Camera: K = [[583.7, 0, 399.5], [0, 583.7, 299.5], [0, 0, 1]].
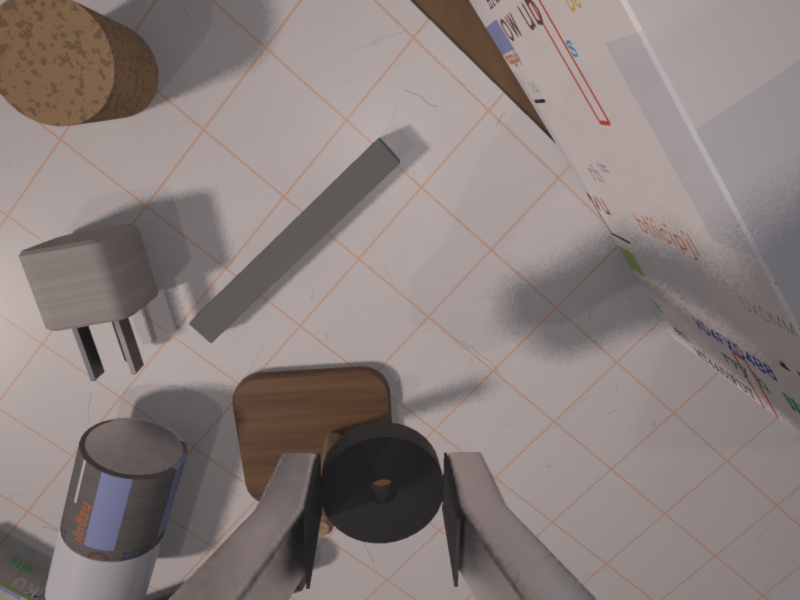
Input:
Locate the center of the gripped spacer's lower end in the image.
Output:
(381, 474)
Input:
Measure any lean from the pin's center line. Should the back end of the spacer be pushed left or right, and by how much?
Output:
Left, 3°
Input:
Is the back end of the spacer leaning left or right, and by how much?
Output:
Right, 3°
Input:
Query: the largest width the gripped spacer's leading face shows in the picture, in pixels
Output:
118 px
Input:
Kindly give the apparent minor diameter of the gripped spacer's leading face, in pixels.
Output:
101 px
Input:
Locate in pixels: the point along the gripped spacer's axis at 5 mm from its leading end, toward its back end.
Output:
(382, 485)
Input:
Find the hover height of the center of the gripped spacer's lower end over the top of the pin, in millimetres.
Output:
7.4 mm
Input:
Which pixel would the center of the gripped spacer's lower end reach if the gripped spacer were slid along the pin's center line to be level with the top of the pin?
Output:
(381, 457)
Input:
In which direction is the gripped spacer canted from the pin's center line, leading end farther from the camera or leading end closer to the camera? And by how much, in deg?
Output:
0 degrees
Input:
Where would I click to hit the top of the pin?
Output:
(321, 528)
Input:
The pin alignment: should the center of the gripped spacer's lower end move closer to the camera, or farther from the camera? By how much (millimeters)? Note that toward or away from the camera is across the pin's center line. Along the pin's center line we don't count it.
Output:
Farther, 23.6 mm
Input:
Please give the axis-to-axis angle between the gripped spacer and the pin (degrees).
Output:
3 degrees
